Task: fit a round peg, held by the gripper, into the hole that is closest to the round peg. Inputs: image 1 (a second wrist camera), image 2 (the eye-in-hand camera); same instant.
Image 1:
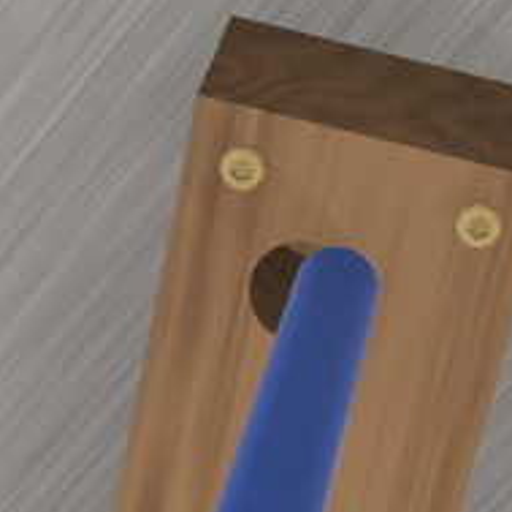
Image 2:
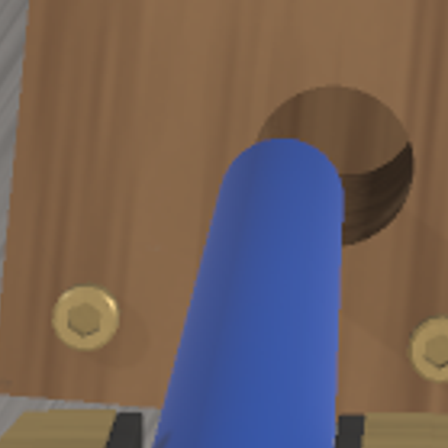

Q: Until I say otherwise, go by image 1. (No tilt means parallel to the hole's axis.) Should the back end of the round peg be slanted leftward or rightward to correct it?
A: It should be slanted rightward.
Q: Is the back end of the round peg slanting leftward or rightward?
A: It slants leftward.
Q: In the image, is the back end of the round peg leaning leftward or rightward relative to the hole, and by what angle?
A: Leftward, 2°
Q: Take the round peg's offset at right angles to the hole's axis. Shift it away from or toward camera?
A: Away
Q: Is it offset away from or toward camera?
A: Toward
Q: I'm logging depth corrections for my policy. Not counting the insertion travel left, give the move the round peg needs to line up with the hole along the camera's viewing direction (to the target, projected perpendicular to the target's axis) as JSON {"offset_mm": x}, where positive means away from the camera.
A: {"offset_mm": 2.0}
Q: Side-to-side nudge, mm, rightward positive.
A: -3.0 mm
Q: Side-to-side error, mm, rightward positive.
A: 3.0 mm
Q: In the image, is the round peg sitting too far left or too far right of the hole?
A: Right
